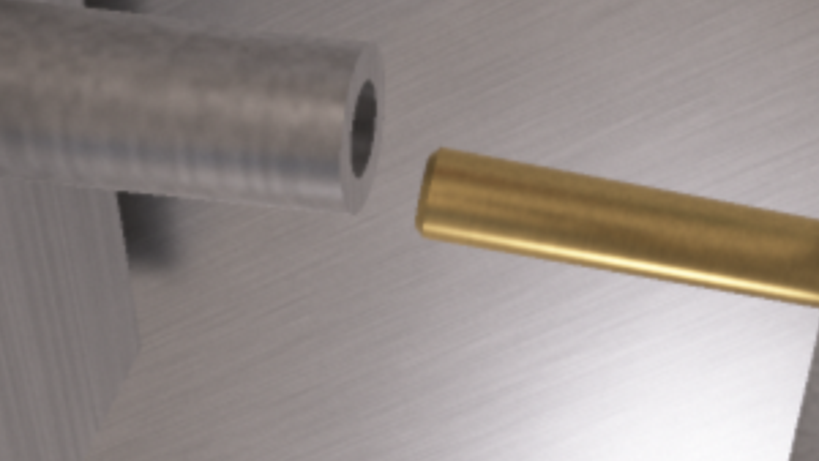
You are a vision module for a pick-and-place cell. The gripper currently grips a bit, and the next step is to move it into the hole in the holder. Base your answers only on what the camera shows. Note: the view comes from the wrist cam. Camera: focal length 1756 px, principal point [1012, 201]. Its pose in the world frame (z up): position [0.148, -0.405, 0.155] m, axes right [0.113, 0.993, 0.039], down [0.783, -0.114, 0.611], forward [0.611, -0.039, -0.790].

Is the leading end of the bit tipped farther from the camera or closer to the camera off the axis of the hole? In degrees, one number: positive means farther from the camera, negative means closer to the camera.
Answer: -7

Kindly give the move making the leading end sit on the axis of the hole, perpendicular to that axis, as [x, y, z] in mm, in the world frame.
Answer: [-2.9, 0.9, -3.6]

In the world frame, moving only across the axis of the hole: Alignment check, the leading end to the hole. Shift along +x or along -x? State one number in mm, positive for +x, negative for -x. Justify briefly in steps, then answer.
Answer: Move down in the image ≈ -4.6 mm, along [0.76, -0.22, 0.62]
Move farther from the camera ≈ 1.0 mm, along [0.59, -0.17, -0.79]
x: -4.6 × 0.76 + 1.0 × 0.59 = -2.9 mm
=> -2.9

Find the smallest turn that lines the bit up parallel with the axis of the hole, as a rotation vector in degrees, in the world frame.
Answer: [3, -1, 8]

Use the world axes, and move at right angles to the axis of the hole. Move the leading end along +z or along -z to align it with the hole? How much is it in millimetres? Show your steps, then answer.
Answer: Move down in the image ≈ -4.6 mm, along [0.76, -0.22, 0.62]
Move farther from the camera ≈ 1.0 mm, along [0.59, -0.17, -0.79]
z: -4.6 × 0.62 + 1.0 × -0.79 = -3.6 mm
=> 3.6 mm -z

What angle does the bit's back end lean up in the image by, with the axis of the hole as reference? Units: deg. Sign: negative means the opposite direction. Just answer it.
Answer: -5

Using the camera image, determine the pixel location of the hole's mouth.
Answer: [363, 128]

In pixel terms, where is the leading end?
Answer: [422, 190]

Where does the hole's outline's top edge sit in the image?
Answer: [369, 79]

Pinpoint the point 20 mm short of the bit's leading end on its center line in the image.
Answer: [662, 234]

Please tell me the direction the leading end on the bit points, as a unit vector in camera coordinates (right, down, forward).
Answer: [-0.95, -0.19, -0.25]

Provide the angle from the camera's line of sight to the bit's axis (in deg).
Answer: 86

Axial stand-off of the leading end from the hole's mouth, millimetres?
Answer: 5.5 mm

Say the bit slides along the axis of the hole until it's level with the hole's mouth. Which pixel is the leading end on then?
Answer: [354, 183]

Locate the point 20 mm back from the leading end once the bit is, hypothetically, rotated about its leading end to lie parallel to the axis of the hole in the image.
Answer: [665, 217]
